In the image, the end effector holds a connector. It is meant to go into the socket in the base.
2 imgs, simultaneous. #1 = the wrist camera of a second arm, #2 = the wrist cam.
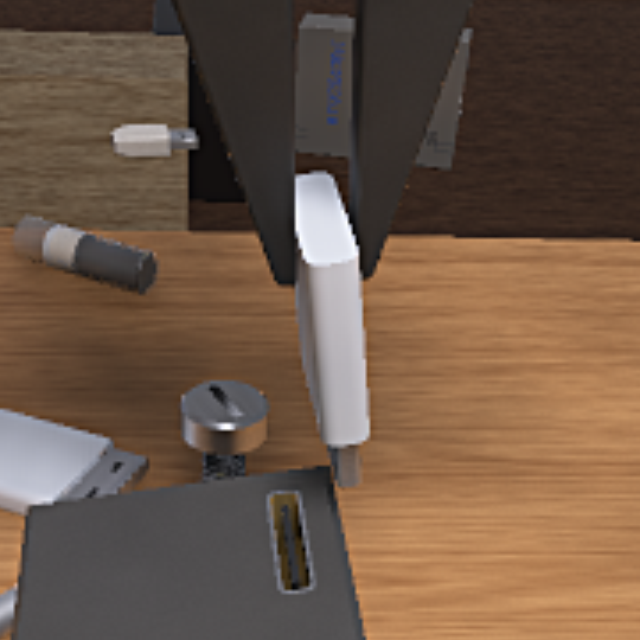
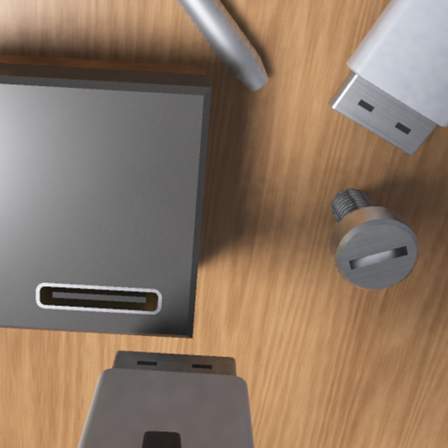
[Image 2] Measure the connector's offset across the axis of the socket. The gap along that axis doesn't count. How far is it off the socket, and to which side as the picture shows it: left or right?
21 mm to the right
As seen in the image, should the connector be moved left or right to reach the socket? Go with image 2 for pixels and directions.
Left
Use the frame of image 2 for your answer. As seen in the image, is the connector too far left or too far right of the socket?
Too far right
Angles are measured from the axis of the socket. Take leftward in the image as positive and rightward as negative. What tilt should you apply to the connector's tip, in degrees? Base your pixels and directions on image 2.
3°
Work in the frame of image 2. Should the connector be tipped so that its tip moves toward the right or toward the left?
Its tip should move toward the left.
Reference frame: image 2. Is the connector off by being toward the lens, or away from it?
Away from the lens, 11 mm.
